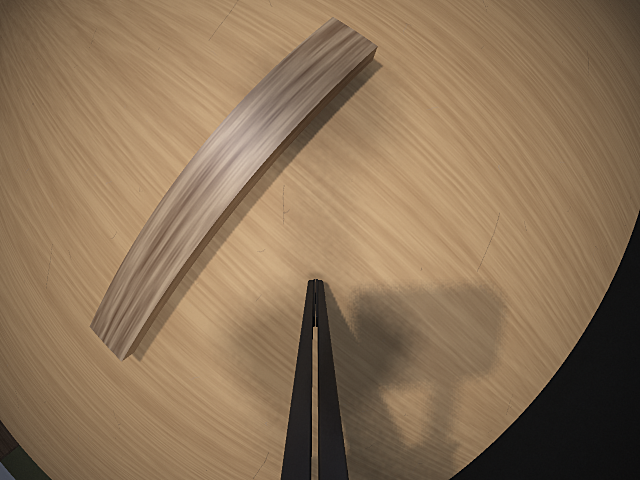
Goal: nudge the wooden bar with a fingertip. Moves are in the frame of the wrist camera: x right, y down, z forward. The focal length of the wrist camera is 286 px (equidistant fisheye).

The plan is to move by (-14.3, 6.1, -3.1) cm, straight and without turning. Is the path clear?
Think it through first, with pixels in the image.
Path of the gripper's tip: (315, 284) to (71, 381)
Height above the table: 0.4 cm to 3.7 cm
Nothing is in the way.
Answer: Yes.

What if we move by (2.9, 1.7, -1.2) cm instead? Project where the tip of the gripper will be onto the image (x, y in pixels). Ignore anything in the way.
(379, 323)
